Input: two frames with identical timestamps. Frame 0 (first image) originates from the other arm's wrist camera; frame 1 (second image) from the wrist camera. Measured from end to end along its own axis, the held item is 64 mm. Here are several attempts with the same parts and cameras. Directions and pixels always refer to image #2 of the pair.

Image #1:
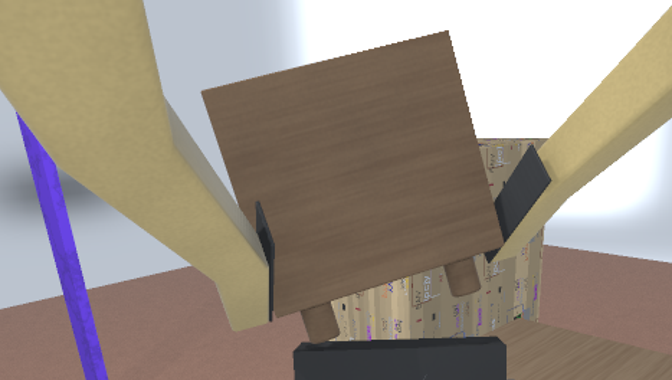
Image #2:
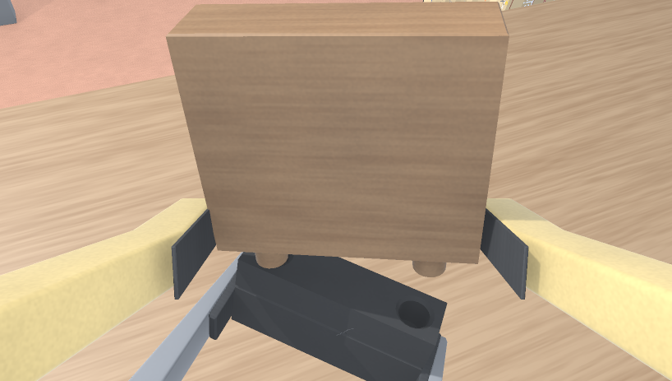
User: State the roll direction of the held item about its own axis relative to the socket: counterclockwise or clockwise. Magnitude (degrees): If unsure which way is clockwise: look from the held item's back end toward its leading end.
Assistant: 13.2° counterclockwise
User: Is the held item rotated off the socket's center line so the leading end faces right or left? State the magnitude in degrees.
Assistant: 14.7° right
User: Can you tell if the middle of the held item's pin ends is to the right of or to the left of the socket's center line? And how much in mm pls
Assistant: 0.0 mm
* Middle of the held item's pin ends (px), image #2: (349, 262)
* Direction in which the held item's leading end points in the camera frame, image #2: [0.05, 0.80, 0.59]
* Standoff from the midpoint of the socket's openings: 7.5 mm

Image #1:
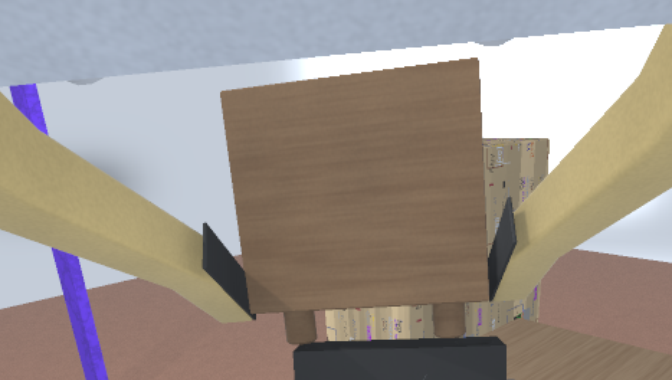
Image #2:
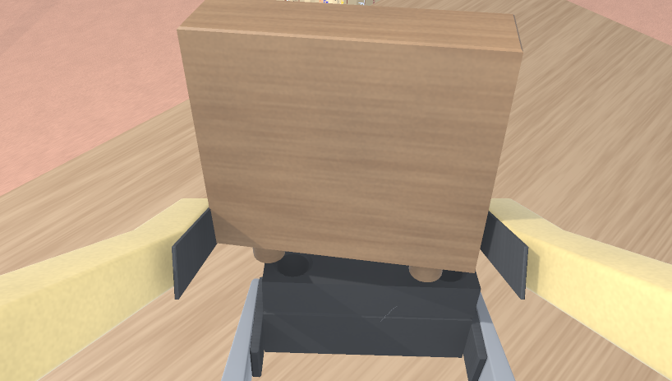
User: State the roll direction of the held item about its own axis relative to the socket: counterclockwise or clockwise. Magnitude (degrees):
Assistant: 9.2° clockwise
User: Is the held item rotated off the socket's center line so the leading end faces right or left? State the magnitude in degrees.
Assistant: 2.4° right
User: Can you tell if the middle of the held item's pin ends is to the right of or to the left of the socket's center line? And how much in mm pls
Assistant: 6.3 mm left
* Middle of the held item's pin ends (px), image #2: (346, 262)
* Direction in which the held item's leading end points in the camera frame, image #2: [0.00, 0.79, 0.61]
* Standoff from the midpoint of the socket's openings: 1.7 mm

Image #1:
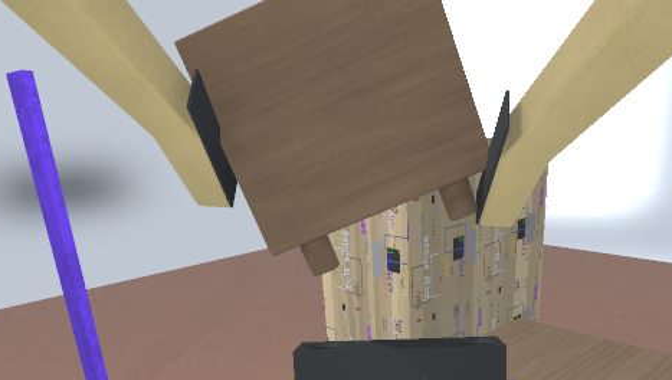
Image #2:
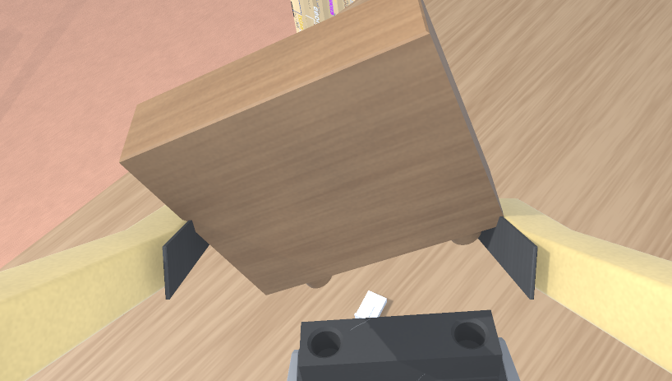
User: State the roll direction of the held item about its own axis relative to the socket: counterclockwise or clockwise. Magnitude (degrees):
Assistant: 0.0°
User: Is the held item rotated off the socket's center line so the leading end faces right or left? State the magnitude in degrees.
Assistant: 19.3° right
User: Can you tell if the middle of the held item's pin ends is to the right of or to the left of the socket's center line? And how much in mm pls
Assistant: 0.6 mm left
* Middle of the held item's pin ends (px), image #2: (389, 254)
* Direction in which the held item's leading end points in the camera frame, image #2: [0.43, 0.60, 0.68]
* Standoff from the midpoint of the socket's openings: 26.4 mm

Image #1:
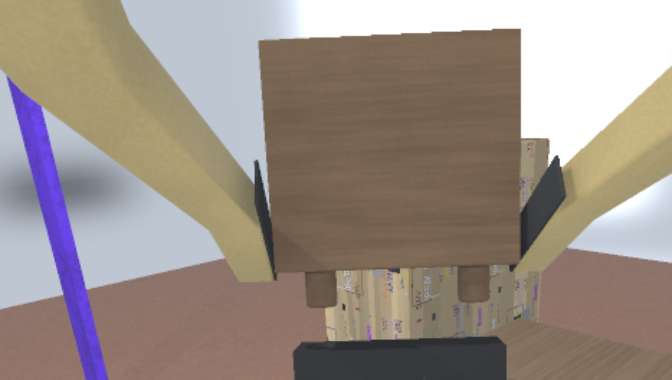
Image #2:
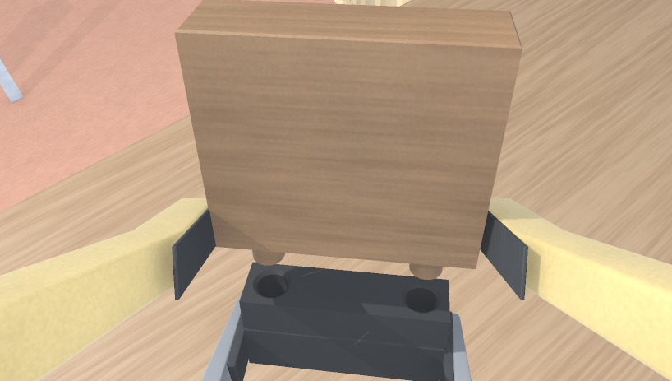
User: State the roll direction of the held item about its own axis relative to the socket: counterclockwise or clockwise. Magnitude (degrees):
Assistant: 0.0°
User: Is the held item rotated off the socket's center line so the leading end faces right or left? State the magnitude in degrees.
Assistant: 0.2° right
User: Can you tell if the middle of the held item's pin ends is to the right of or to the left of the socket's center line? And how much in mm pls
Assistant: 0.0 mm
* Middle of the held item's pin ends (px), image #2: (346, 262)
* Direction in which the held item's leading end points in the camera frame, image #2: [0.01, 0.79, 0.61]
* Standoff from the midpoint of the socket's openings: 10.7 mm

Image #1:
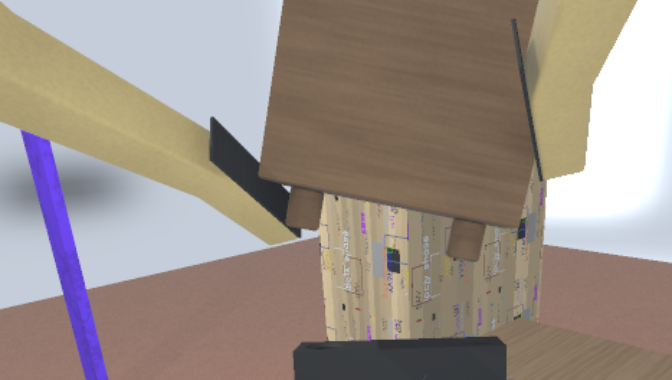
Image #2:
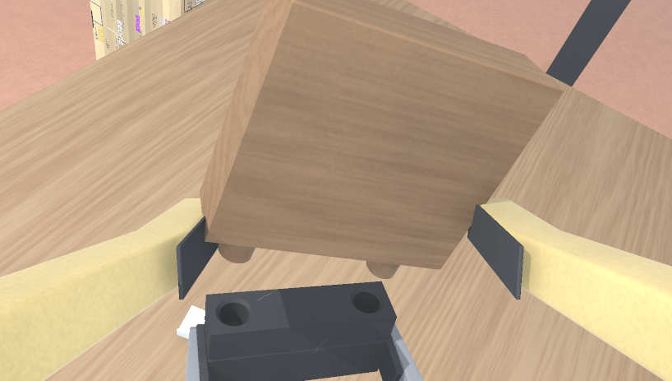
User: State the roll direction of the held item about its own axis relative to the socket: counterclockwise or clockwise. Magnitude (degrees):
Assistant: 0.3° clockwise
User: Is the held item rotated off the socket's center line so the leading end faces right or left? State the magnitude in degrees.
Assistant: 12.3° left
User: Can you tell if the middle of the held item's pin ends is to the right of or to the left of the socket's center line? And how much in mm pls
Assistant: 0.3 mm left
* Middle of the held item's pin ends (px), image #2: (311, 261)
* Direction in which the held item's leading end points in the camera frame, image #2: [-0.38, 0.77, 0.51]
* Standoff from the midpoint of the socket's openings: 26.5 mm

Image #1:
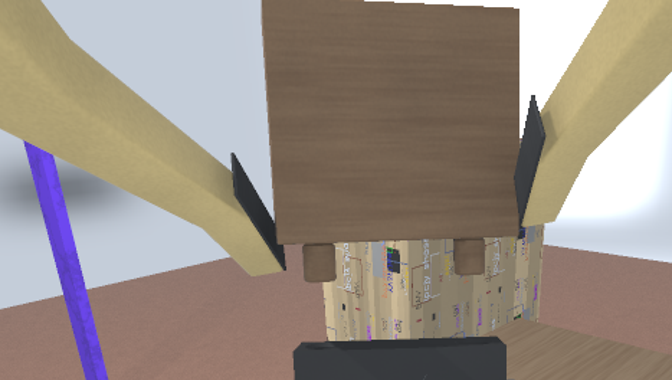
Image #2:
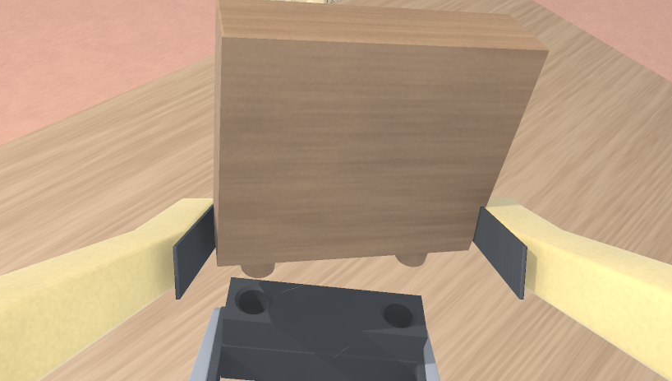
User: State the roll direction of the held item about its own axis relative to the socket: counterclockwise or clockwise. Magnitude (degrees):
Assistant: 12.9° counterclockwise
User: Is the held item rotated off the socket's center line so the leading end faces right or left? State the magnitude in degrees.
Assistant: 0.0°
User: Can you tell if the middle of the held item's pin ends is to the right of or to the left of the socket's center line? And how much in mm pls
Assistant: 0.0 mm
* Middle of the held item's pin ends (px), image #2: (336, 261)
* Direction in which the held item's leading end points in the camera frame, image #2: [-0.14, 0.78, 0.61]
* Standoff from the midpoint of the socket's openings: 17.5 mm
